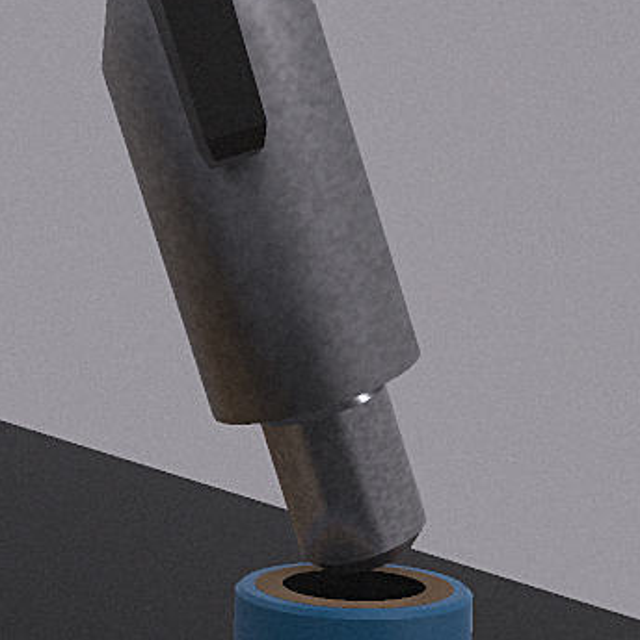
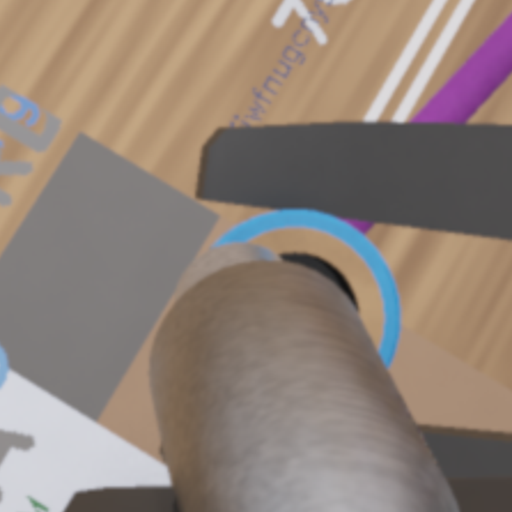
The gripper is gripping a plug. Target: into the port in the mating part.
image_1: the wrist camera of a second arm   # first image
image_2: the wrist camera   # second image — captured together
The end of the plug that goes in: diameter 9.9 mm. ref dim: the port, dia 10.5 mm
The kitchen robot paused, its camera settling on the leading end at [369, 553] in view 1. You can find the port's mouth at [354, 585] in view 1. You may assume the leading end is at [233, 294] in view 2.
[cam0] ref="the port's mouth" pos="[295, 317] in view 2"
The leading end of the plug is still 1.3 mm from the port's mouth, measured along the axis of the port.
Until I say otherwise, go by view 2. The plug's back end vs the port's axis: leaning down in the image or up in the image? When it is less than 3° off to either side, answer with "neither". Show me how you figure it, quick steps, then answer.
Leading end at [233, 294]
30 mm back along its center line: [296, 467]
If it were straight, that would be at [243, 308]
The difference has a component of 161.7 px down in the image
At about 15.95 px/mm, that's 161.7 / 15.95 = 10.1 mm
Its back end leans asin(10.1 / 30) = 20° that way, so its leading end points up in the image
Final answer: Down
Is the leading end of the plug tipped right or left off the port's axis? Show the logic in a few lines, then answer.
Leading end at [233, 294]
30 mm back along its center line: [296, 467]
If it were straight, that would be at [243, 308]
The difference has a component of 54.6 px right
At about 15.49 px/mm, that's 54.6 / 15.49 = 3.5 mm
Its back end leans asin(3.5 / 30) = 7° that way, so its leading end points left
Final answer: Left
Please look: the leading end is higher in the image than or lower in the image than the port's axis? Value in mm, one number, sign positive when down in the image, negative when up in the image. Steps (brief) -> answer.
Leading end at [233, 294], port at [295, 317]
Gap along the axis ≈ 1.3 mm
Pushed straight in, it lands at [233, 294]
Its miss has a component of 23.7 px up in the image
Scale that way ≈ 12.63 px/mm
Offset = 23.7 / 12.63 = 1.9 mm
Final answer: -1.9
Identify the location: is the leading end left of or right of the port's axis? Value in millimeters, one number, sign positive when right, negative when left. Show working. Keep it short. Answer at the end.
Leading end at [233, 294], port at [295, 317]
Gap along the axis ≈ 1.3 mm
Pushed straight in, it lands at [233, 294]
Its miss has a component of 61.7 px left
Scale that way ≈ 12.35 px/mm
Offset = 61.7 / 12.35 = 5.0 mm
Final answer: -5.0
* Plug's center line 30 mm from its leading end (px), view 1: [253, 180]
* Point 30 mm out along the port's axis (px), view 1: [367, 175]
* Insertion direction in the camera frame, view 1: [-0.03, 1.00, -0.05]
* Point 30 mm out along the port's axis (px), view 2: [320, 337]
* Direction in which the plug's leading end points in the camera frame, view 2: [-0.17, -0.19, 0.97]
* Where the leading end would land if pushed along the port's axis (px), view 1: [369, 570]
